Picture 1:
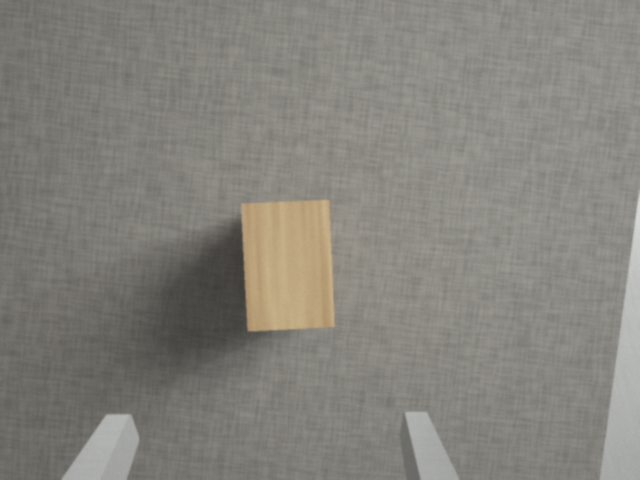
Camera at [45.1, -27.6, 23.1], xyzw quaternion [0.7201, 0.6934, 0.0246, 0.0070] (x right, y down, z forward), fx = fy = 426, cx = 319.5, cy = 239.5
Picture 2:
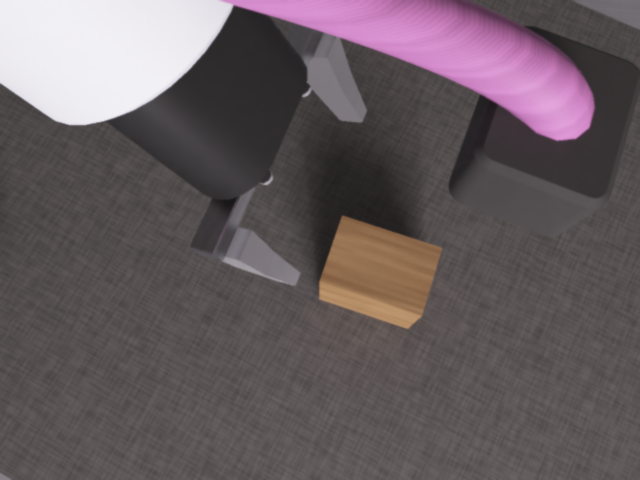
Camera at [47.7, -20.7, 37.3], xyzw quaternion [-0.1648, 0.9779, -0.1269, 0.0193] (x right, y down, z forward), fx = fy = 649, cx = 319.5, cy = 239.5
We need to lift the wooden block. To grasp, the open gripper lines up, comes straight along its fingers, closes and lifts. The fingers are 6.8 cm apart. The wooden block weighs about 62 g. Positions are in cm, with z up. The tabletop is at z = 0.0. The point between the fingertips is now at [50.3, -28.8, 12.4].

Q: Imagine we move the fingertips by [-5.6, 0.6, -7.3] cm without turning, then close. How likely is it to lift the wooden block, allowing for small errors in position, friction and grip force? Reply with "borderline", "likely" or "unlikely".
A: likely

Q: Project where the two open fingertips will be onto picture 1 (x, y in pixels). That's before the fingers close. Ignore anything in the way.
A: [212, 212] and [373, 212]

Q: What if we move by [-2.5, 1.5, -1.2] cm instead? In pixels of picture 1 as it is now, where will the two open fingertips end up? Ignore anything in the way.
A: [201, 315] and [442, 314]

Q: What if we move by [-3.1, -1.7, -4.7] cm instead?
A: [137, 281] and [325, 281]

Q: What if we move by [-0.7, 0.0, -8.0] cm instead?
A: [209, 322] and [363, 322]
